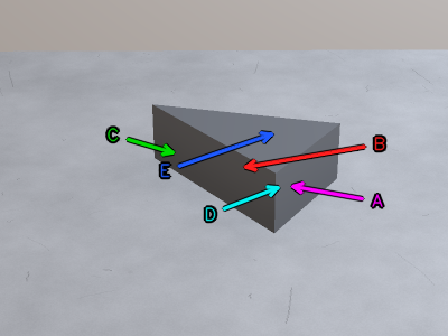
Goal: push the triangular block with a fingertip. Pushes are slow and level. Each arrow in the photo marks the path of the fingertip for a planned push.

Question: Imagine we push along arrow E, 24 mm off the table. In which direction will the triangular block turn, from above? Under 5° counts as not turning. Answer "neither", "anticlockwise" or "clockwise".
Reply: clockwise
